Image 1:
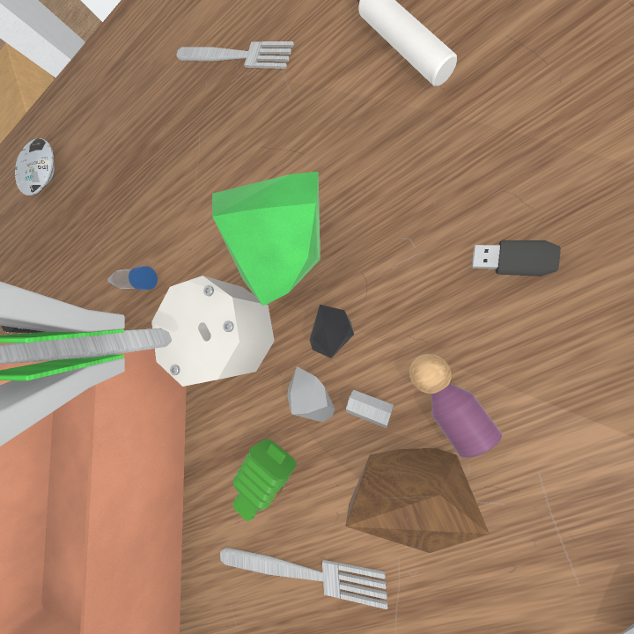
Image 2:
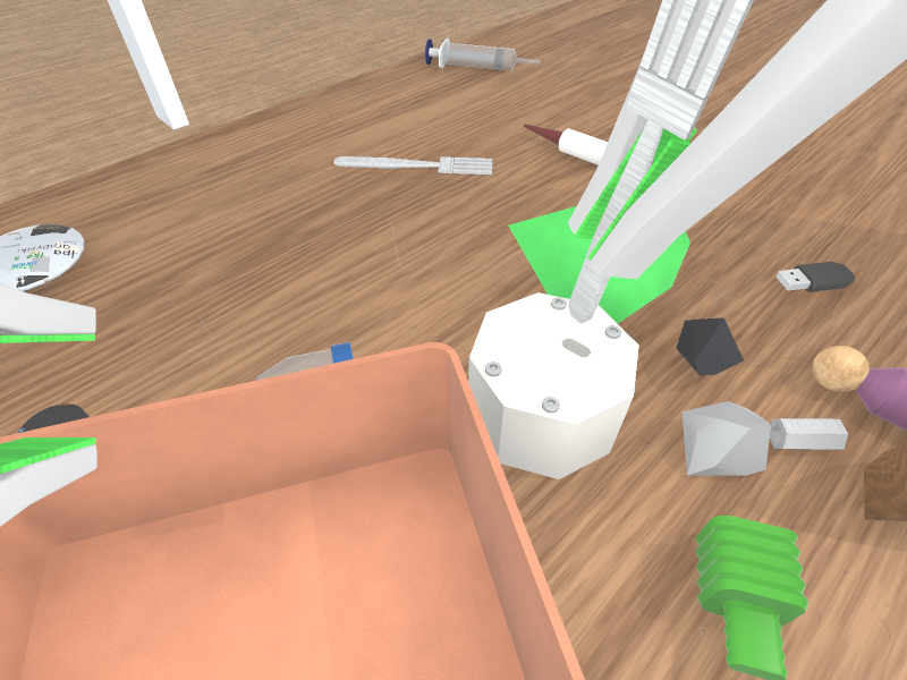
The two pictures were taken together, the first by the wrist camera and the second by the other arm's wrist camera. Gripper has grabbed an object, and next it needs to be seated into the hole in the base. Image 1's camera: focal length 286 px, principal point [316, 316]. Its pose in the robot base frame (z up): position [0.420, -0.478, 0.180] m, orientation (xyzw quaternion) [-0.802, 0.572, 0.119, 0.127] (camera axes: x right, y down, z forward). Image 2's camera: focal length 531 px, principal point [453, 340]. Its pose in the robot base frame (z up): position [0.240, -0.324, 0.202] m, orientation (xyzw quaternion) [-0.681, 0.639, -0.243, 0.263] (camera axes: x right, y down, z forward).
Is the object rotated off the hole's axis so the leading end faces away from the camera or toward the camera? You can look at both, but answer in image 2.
away

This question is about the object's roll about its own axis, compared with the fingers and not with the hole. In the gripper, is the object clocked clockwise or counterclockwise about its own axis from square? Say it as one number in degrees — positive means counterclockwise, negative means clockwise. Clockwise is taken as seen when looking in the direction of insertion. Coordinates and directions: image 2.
26

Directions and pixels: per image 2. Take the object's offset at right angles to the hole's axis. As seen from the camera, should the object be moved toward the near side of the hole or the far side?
far

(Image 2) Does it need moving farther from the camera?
Yes.

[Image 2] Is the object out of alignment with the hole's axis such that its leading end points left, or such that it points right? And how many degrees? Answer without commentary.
6 degrees left

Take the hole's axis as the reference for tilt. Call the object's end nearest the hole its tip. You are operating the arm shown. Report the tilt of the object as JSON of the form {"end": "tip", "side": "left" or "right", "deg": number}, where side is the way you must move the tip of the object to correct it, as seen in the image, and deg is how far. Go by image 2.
{"end": "tip", "side": "right", "deg": 6}

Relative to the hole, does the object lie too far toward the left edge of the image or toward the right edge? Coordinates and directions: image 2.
It lies too far toward the left edge.

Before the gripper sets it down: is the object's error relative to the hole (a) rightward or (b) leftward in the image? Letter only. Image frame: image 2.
b

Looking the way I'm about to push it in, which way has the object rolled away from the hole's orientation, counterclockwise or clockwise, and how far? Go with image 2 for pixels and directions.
Clockwise, 10°.

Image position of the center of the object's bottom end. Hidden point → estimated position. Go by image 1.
[168, 336]

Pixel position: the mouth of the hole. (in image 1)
[204, 331]

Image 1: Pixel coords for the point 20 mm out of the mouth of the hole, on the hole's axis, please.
[177, 331]

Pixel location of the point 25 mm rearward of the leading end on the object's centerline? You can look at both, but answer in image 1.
[125, 341]

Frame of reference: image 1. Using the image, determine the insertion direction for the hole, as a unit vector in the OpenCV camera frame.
[0.34, 0.07, 0.94]

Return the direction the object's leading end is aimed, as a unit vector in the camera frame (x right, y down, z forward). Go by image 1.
[0.27, -0.02, 0.96]

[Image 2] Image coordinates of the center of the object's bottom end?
[577, 317]

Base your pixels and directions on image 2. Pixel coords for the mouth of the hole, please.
[576, 347]

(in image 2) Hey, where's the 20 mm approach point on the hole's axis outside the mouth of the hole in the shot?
[585, 312]

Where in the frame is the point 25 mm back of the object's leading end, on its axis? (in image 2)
[597, 268]

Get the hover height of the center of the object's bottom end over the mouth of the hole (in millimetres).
21.5

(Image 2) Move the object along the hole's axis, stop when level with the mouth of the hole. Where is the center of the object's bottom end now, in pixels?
[568, 355]

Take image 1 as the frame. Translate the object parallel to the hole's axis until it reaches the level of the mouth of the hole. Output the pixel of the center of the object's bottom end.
[197, 336]

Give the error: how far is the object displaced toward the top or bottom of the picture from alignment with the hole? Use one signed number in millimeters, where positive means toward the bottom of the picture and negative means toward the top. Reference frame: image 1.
+3.1 mm

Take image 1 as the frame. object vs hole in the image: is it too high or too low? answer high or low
low
